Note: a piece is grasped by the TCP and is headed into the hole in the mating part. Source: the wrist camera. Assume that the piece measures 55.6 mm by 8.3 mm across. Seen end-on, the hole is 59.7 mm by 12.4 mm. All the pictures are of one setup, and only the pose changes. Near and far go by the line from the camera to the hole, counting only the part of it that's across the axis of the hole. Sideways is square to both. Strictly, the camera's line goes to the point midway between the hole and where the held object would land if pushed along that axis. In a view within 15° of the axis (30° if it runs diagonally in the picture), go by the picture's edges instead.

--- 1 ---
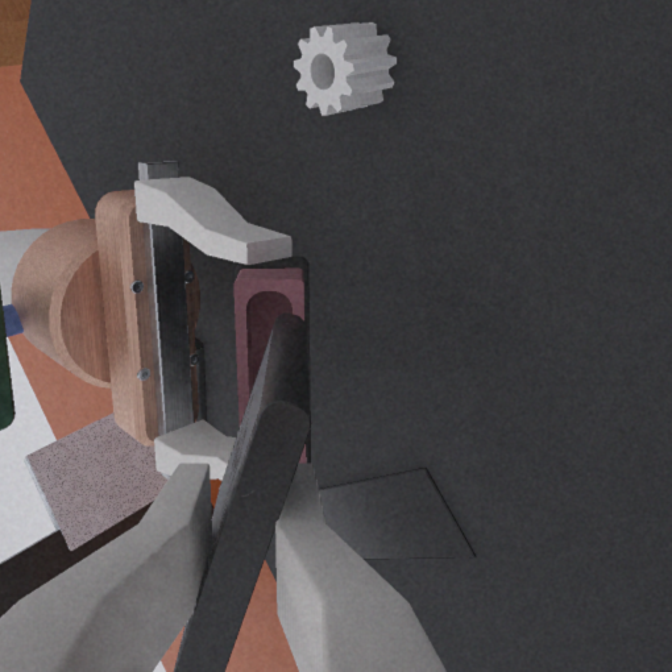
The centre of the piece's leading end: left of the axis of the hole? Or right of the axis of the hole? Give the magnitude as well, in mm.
left, 2.1 mm

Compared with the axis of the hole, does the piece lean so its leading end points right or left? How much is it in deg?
left, 0.3°

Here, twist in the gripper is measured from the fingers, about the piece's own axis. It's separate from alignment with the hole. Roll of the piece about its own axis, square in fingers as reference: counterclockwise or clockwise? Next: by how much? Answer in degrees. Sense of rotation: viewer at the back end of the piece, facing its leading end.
clockwise, 18.9°

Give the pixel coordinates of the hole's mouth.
x=271, y=395

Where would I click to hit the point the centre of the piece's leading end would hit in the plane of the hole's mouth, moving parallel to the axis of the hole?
x=263, y=400

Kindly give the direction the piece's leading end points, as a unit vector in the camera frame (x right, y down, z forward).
[0.00, -0.16, 0.99]

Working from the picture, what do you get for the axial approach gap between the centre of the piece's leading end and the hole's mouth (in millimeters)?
6.0 mm

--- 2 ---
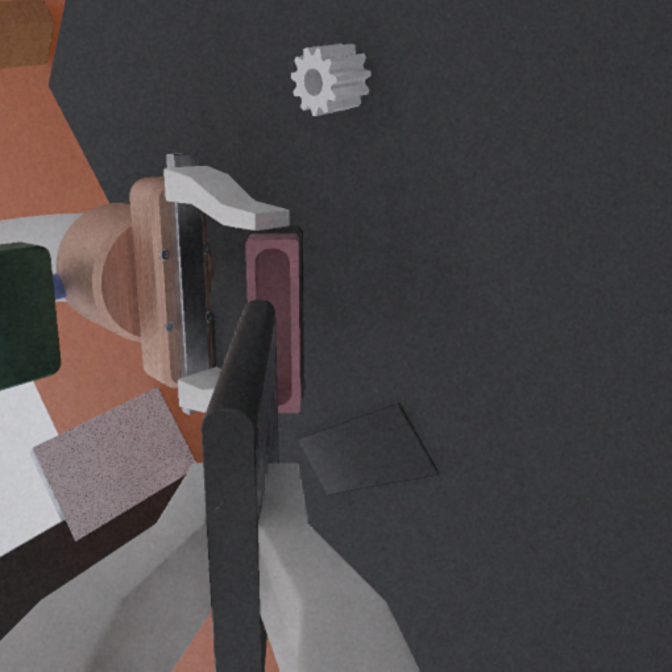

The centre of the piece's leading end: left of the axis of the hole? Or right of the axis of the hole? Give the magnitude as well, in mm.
0.0 mm

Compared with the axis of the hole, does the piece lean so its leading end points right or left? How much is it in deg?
0.0°

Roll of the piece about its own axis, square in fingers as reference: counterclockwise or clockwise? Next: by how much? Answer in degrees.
0.0°

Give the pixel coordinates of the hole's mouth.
x=273, y=329

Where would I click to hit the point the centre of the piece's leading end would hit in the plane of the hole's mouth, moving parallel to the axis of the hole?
x=273, y=329

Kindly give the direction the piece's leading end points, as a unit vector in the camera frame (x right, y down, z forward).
[0.02, -0.23, 0.97]

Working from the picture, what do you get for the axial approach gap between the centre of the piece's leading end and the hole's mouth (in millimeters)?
58.3 mm

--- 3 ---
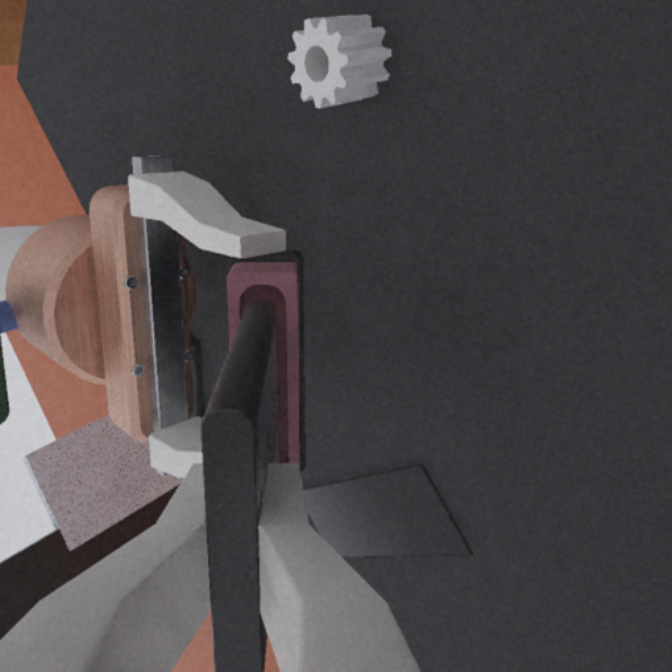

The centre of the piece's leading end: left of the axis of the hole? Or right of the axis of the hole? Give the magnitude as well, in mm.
0.0 mm

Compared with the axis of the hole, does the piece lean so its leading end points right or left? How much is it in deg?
right, 0.4°

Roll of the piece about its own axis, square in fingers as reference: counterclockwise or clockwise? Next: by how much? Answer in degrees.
0.0°

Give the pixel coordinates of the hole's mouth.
x=264, y=389

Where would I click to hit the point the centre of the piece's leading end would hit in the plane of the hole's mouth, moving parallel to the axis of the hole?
x=264, y=391

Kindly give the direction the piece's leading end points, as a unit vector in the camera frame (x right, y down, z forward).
[0.02, -0.24, 0.97]

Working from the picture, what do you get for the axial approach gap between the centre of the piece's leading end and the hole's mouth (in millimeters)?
5.1 mm

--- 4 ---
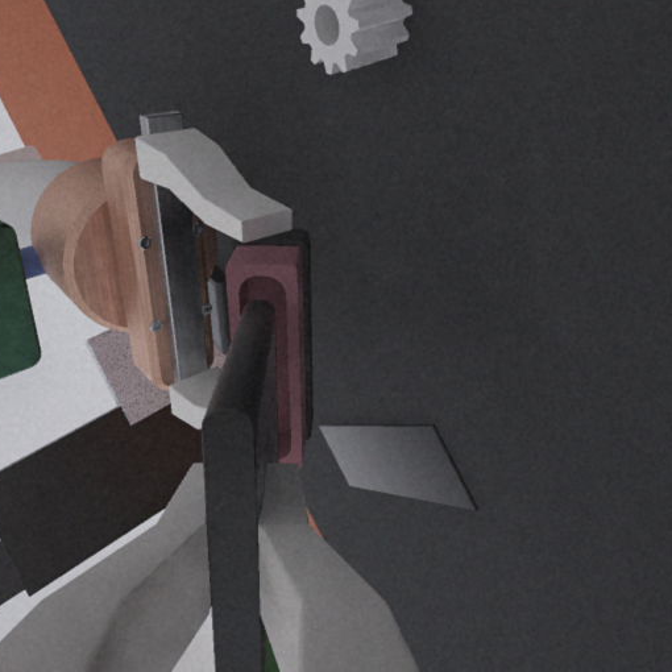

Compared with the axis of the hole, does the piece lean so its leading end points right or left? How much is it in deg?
left, 2.2°

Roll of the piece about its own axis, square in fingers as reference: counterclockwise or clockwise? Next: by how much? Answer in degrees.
0.0°

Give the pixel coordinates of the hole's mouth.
x=266, y=374

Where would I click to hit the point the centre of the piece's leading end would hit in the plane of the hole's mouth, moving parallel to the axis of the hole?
x=266, y=383

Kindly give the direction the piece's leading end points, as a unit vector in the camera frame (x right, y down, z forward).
[0.02, -0.23, 0.97]

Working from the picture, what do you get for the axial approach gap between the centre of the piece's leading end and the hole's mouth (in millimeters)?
7.9 mm

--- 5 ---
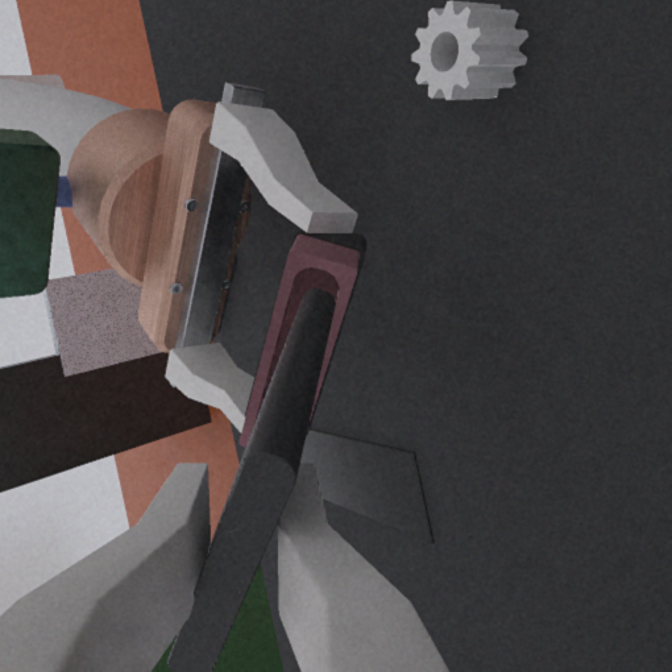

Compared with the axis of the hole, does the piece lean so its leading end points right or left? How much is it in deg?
0.0°

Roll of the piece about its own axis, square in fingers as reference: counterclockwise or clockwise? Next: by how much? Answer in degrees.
clockwise, 19.6°

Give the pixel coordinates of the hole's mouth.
x=293, y=364

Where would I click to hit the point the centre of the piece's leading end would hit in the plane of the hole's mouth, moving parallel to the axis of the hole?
x=295, y=358

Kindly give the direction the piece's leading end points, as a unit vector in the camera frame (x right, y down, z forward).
[0.16, -0.37, 0.91]

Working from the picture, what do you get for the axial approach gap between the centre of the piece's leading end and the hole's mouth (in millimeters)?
11.5 mm

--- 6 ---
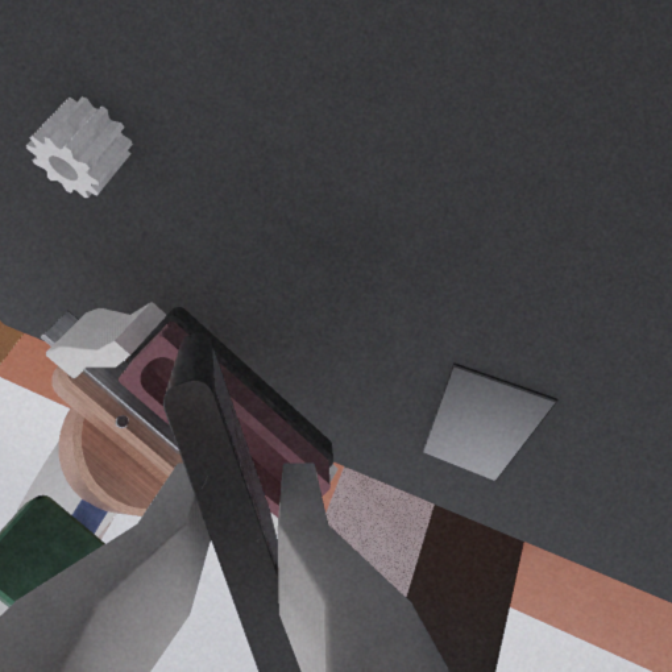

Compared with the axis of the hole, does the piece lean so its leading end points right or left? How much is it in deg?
left, 6.1°

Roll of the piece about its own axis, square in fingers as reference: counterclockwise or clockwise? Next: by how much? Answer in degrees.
counterclockwise, 18.1°

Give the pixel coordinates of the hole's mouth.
x=226, y=434

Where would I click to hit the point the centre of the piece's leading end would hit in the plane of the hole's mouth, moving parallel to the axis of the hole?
x=229, y=418

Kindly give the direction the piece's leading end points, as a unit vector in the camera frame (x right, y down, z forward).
[-0.15, -0.03, 0.99]

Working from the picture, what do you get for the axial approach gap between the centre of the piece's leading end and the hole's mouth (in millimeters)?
7.2 mm

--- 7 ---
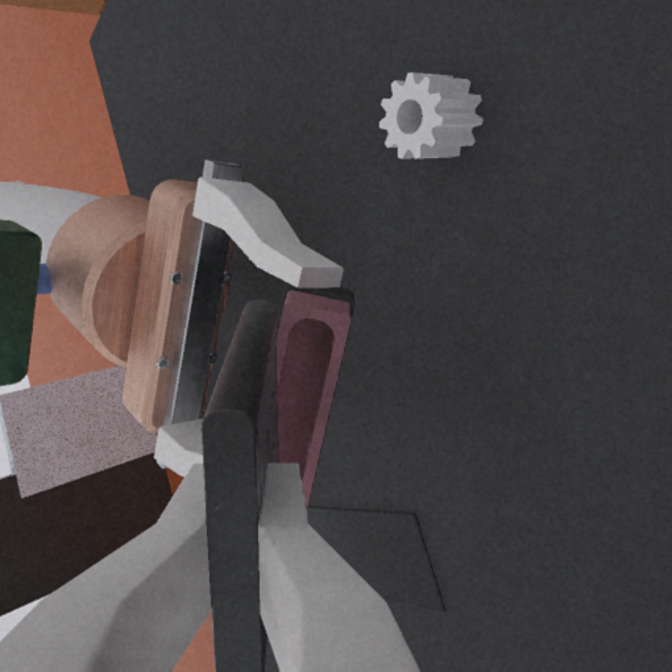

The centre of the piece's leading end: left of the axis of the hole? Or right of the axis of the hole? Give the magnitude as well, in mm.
left, 9.6 mm

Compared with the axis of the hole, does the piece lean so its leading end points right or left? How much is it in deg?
left, 3.0°

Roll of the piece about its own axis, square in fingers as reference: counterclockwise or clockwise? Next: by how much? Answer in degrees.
0.0°

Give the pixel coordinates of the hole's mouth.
x=293, y=418

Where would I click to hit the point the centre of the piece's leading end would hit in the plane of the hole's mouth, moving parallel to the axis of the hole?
x=265, y=388

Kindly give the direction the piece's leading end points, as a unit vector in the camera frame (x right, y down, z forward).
[0.02, -0.23, 0.97]

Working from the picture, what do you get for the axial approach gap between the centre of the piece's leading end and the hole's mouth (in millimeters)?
7.6 mm

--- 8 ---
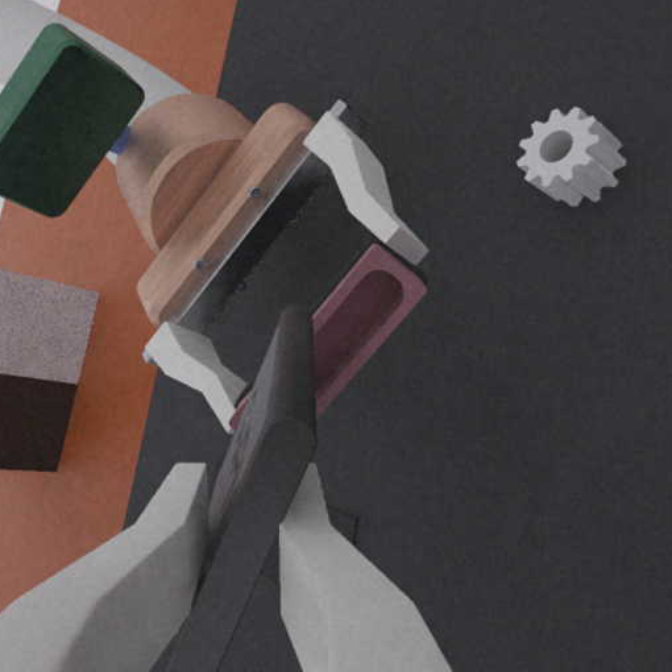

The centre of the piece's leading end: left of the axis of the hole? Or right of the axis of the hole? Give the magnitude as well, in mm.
left, 10.6 mm

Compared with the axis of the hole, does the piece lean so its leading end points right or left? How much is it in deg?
left, 7.9°

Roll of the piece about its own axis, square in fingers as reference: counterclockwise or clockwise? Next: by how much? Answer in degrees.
clockwise, 22.0°

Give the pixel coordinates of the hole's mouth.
x=323, y=359

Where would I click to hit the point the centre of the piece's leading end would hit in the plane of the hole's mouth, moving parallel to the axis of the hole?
x=269, y=389

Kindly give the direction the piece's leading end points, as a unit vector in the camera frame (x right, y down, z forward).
[0.02, -0.23, 0.97]

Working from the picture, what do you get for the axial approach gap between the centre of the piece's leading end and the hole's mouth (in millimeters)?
8.8 mm
